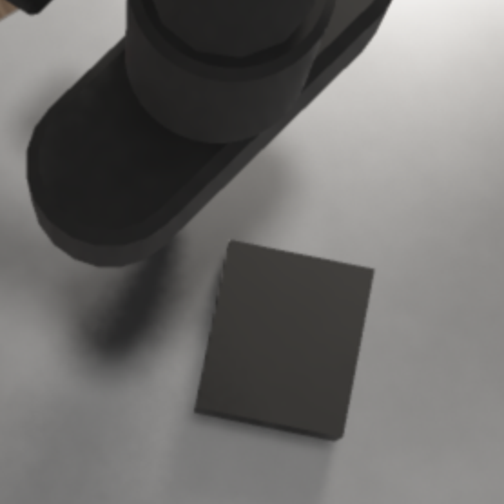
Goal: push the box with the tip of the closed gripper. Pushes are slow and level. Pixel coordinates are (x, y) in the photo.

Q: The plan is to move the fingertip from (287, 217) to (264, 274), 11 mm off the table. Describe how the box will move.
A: It slides, and turns counterclockwise by about 10° (seen from above).
